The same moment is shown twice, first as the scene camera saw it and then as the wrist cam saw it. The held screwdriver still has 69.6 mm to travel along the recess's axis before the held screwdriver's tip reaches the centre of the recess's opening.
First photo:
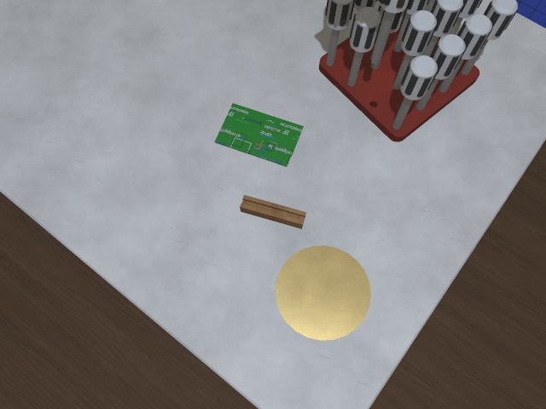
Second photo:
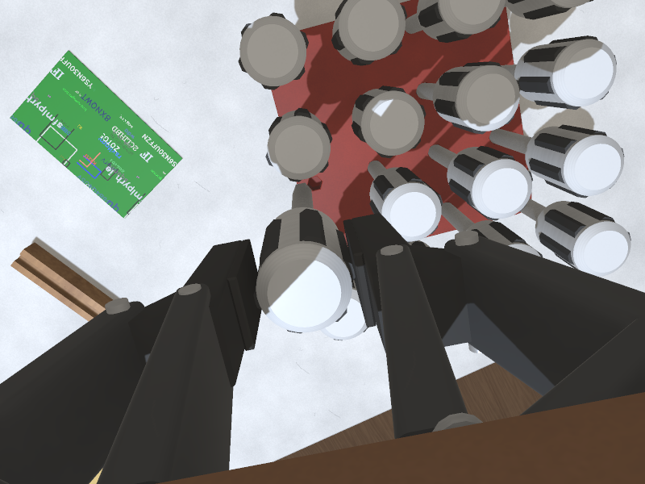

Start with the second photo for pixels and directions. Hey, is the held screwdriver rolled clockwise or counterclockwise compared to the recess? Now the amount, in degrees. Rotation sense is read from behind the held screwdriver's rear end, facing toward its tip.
clockwise, 3.4°

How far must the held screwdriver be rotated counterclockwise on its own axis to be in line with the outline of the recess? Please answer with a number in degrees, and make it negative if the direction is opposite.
3.4

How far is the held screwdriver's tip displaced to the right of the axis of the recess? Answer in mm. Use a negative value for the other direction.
-7.9

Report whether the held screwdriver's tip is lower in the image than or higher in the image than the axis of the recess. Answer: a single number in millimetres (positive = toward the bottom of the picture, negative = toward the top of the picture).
-10.3

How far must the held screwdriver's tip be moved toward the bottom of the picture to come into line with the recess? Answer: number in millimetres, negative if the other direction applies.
10.3
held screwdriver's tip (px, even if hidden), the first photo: [374, 60]
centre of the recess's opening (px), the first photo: [373, 104]
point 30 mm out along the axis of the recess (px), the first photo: [378, 88]
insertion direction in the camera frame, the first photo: [-0.01, 0.36, 0.93]
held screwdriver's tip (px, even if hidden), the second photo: [302, 191]
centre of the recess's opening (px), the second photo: [314, 183]
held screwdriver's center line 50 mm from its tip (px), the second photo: [302, 219]
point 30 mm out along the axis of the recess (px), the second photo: [316, 194]
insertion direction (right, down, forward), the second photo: [-0.04, -0.29, 0.96]
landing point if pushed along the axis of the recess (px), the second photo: [301, 166]
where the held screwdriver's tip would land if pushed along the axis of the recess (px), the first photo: [362, 99]

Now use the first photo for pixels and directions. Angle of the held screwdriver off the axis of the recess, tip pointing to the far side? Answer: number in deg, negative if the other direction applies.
0.0

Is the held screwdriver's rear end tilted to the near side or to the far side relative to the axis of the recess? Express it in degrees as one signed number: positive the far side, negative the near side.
0.0
